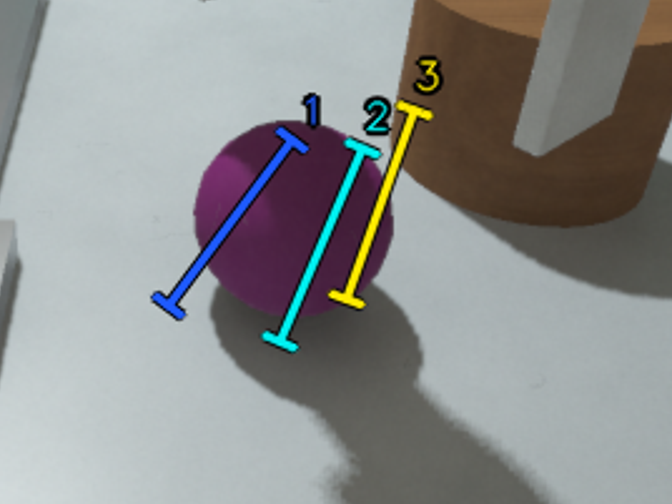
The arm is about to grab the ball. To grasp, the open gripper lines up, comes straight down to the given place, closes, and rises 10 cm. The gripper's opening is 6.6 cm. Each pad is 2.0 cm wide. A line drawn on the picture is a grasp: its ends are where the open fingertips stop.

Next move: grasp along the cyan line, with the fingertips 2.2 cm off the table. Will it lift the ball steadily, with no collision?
Yes.
